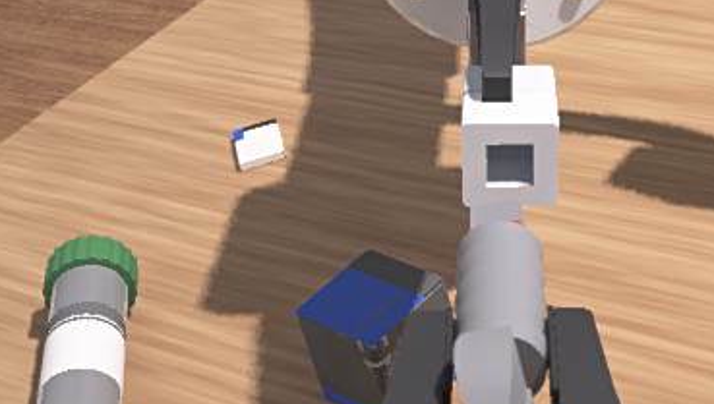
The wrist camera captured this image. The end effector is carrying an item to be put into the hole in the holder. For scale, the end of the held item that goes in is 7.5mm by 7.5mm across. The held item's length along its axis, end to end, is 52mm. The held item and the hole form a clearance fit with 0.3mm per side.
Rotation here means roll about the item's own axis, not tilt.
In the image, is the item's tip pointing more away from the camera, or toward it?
away

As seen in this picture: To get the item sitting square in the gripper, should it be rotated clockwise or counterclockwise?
clockwise

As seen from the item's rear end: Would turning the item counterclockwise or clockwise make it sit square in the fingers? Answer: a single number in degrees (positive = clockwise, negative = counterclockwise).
12
